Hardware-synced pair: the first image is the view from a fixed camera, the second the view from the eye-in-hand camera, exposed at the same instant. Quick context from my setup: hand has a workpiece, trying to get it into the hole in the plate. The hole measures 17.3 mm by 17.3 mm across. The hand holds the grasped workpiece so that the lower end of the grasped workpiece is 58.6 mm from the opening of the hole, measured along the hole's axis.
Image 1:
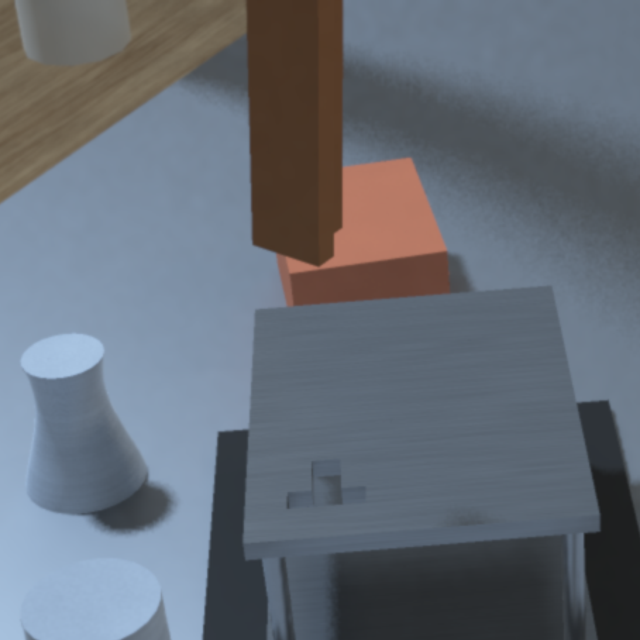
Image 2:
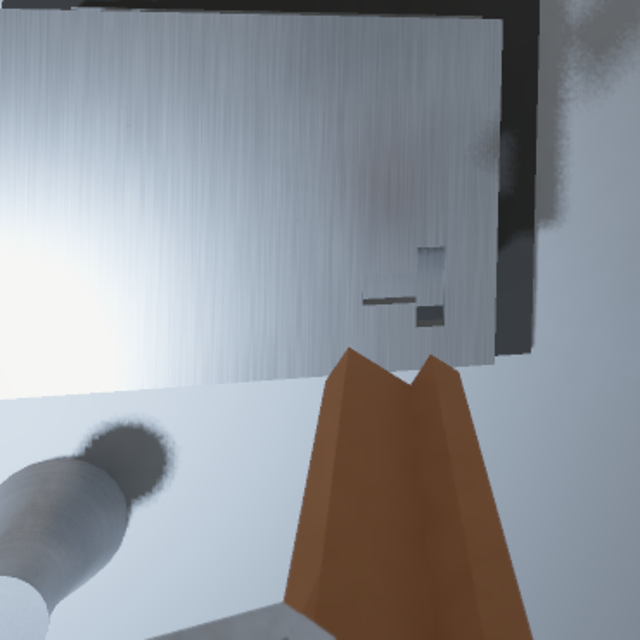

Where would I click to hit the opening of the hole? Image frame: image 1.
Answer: [326, 482]
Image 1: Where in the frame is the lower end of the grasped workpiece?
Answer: [308, 239]
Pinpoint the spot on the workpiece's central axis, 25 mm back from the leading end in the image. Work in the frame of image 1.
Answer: [307, 129]
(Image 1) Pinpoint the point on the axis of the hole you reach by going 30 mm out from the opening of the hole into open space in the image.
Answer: [313, 368]
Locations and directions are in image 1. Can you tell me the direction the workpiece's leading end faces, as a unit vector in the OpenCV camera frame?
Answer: [-0.02, 0.84, 0.54]
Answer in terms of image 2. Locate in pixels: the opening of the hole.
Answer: [404, 288]
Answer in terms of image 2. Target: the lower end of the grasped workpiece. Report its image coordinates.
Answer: [382, 391]
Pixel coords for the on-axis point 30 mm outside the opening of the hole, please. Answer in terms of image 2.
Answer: [408, 336]
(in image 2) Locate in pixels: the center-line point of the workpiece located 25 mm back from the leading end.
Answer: [383, 452]
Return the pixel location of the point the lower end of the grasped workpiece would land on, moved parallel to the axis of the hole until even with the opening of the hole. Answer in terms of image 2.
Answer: [382, 281]
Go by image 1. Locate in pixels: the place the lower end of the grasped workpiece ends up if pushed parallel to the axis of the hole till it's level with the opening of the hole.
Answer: [333, 469]
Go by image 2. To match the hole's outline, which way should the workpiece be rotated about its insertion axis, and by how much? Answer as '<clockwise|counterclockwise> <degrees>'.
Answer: counterclockwise 34
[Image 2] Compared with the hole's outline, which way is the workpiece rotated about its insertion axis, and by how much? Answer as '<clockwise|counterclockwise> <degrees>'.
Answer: clockwise 34
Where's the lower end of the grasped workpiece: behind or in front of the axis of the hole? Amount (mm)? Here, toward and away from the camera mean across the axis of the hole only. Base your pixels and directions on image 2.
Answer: In front, 2.0 mm
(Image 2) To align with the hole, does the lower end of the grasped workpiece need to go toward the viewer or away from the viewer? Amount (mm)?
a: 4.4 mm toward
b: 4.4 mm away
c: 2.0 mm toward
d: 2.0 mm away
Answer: d
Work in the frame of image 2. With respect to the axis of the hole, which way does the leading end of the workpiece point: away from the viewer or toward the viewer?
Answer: Away
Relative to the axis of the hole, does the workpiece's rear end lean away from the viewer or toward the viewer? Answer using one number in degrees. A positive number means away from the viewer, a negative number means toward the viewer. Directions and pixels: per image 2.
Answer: -5
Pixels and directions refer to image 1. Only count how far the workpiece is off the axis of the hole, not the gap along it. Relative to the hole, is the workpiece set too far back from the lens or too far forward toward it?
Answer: Too far back from the lens, 4.6 mm.
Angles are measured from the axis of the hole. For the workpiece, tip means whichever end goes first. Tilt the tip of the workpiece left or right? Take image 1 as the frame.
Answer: Right
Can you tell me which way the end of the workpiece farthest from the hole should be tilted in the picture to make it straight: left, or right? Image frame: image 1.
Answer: Left
